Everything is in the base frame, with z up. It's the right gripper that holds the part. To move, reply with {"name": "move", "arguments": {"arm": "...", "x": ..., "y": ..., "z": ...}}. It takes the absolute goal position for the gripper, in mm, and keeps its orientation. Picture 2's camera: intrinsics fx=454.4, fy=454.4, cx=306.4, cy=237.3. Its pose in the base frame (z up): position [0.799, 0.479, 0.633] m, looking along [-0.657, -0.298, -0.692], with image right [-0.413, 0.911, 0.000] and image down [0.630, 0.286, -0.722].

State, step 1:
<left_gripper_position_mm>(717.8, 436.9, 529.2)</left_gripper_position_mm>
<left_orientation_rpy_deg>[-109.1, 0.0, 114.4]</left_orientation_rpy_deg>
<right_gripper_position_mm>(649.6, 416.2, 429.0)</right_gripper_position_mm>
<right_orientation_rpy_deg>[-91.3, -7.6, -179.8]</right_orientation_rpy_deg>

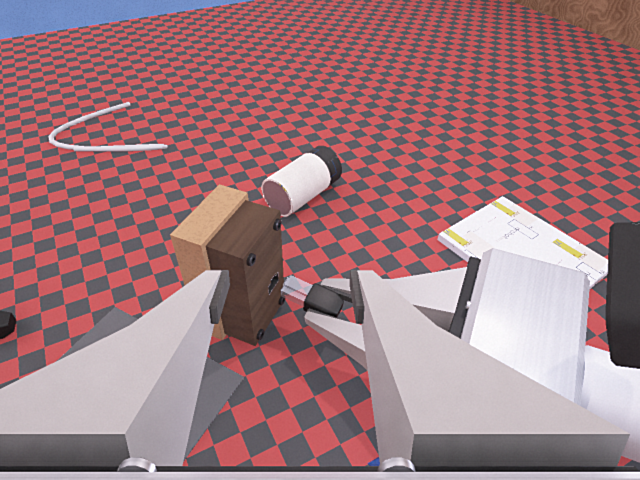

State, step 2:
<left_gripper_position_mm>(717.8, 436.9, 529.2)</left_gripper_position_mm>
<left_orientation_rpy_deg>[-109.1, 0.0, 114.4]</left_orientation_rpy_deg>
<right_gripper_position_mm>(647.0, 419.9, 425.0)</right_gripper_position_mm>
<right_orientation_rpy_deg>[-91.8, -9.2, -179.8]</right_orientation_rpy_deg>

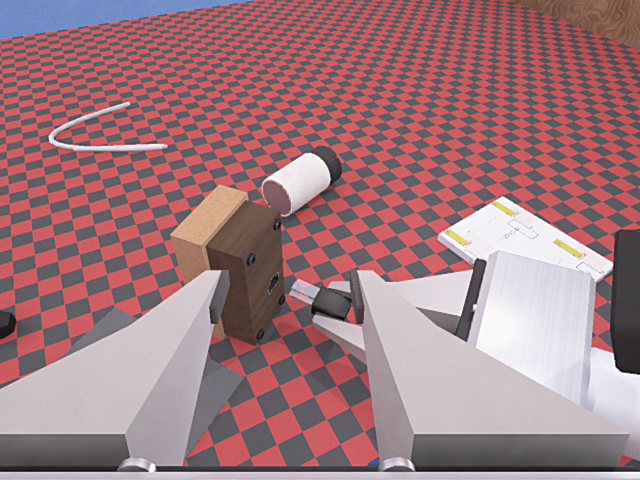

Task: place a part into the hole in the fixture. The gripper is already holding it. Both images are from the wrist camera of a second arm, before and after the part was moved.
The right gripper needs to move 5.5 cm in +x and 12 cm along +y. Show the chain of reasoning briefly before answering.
Now at (647.0, 419.9, 425.0)
Move by (55.0, 120.0, 0.0)
x: 647.0 + 55.0 = 702.0
y: 419.9 + 120.0 = 539.9
z: 425.0 + 0.0 = 425.0
Final answer: {"name": "move", "arguments": {"arm": "right", "x": 702.0, "y": 539.9, "z": 425.0}}
